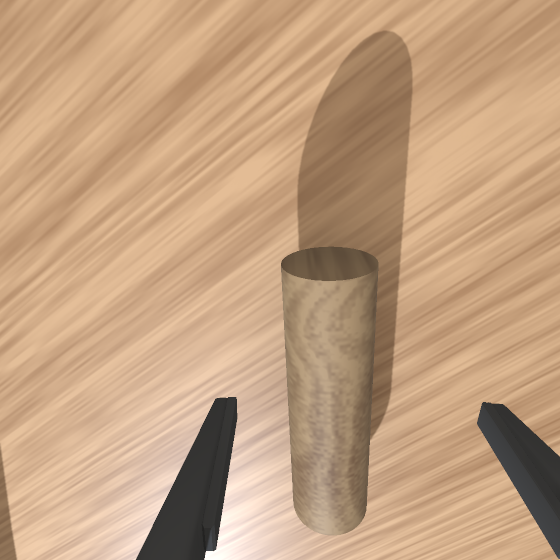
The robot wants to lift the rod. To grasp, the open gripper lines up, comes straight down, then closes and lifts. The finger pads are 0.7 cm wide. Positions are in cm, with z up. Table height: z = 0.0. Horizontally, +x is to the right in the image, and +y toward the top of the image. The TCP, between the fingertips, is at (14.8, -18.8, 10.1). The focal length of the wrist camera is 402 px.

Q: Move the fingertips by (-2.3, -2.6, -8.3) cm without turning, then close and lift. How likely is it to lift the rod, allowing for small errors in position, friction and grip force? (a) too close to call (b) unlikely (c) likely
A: b

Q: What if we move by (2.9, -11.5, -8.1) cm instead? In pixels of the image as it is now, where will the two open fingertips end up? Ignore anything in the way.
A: (316, 475) and (426, 478)

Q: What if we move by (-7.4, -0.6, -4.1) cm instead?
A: (39, 337) and (209, 340)

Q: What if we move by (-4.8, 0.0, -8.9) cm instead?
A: (152, 271) and (283, 274)
